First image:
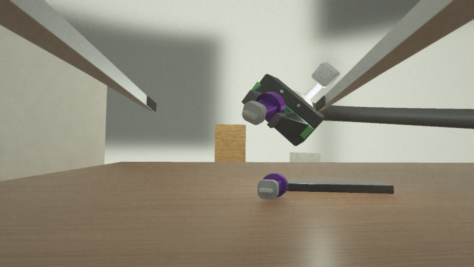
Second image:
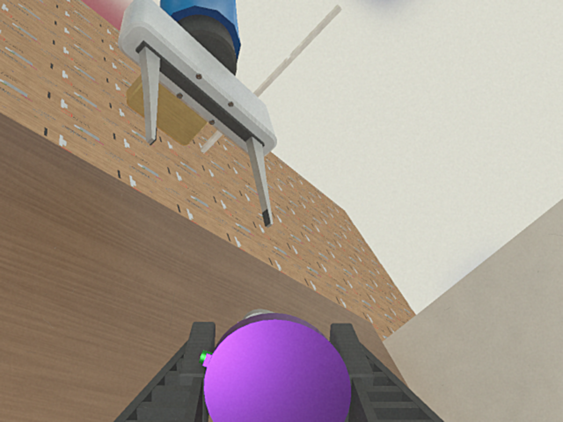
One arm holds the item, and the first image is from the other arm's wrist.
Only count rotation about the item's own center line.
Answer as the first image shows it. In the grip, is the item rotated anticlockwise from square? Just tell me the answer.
Yes

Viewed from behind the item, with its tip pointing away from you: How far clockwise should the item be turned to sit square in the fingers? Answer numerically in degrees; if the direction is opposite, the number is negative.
-18
